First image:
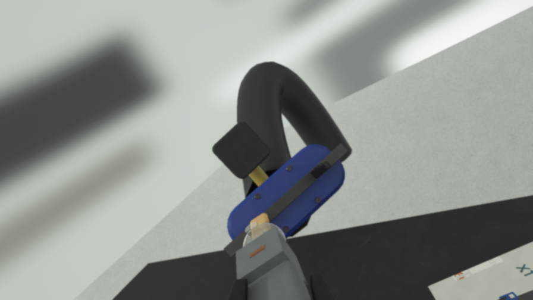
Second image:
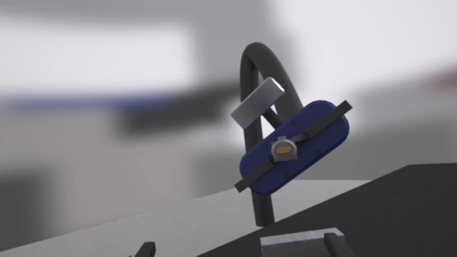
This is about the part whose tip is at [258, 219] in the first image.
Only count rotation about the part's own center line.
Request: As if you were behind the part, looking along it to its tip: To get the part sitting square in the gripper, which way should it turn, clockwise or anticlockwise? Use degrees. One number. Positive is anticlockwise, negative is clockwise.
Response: -29.3
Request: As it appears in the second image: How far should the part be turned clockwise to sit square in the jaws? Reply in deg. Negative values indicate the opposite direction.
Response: -29.3
